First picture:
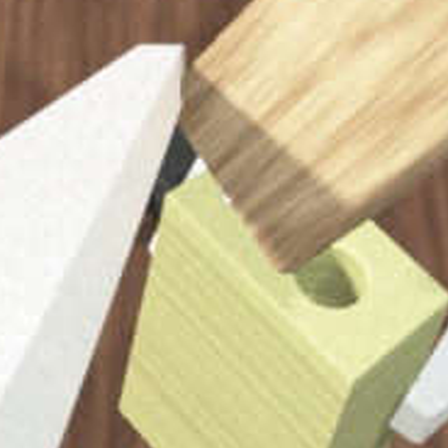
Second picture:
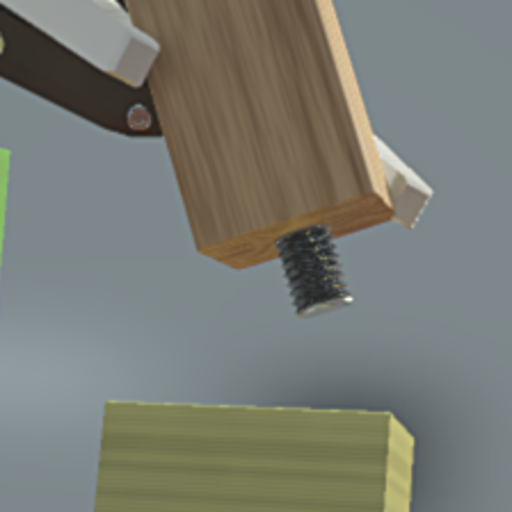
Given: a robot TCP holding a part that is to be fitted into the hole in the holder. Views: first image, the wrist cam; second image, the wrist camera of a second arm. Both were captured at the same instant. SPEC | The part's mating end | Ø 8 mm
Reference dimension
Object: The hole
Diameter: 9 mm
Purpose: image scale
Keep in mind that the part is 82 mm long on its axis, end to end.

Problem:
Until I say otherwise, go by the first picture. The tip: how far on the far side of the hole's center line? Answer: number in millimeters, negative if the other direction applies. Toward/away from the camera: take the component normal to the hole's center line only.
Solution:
-4.4
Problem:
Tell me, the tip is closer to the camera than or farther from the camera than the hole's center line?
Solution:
closer
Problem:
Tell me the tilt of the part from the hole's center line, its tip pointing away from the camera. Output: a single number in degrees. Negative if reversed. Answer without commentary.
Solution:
+2
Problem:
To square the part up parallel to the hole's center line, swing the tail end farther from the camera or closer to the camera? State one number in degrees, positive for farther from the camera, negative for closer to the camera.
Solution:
+2
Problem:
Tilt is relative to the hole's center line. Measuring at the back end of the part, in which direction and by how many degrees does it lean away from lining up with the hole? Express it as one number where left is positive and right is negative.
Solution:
-21°
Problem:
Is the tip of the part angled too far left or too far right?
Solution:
Too far left
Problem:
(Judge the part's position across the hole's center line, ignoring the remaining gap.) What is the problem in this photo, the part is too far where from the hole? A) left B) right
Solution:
A
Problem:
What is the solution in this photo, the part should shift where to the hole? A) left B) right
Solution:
B
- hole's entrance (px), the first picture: (333, 274)
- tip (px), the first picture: (244, 186)
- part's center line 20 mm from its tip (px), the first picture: (333, 103)
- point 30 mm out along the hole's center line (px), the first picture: (387, 117)
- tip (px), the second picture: (324, 310)
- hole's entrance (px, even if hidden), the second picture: (224, 418)
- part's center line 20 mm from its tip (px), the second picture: (281, 166)
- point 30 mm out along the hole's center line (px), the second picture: (244, 184)
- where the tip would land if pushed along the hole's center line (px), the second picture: (315, 434)
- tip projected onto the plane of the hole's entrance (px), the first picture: (221, 269)
